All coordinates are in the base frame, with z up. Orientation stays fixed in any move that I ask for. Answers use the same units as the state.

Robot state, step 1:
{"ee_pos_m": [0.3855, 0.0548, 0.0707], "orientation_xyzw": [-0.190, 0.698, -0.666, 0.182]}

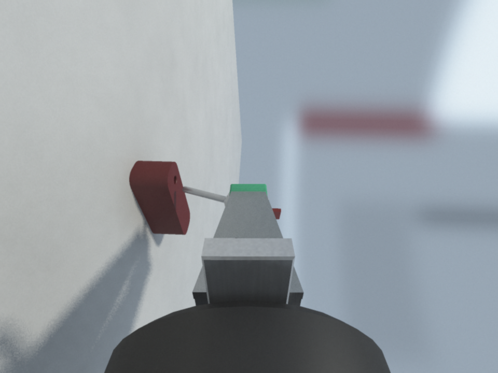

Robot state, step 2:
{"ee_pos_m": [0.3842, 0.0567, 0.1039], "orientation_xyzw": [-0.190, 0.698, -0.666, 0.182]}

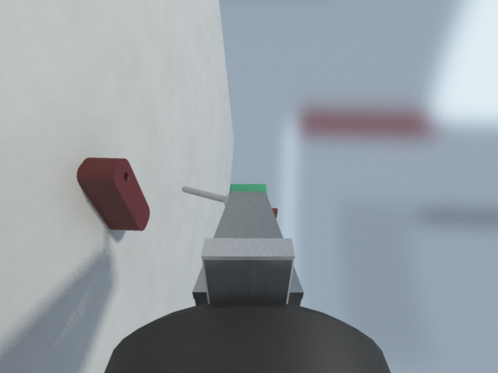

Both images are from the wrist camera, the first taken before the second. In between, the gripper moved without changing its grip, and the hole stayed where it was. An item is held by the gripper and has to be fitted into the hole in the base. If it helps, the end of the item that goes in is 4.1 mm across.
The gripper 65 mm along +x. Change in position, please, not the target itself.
[0.0650, 0.0000, 0.0000]
